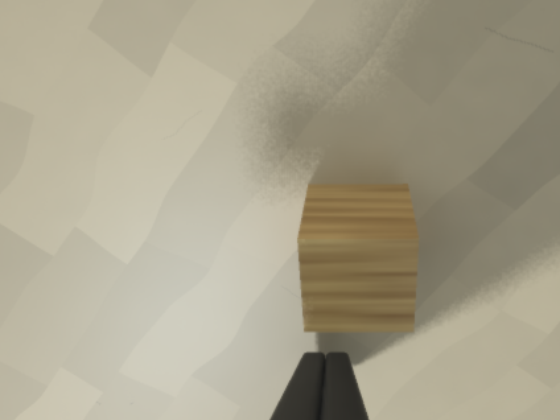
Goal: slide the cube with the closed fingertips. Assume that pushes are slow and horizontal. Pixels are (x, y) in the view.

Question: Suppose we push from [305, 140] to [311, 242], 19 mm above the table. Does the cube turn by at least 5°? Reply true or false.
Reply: true
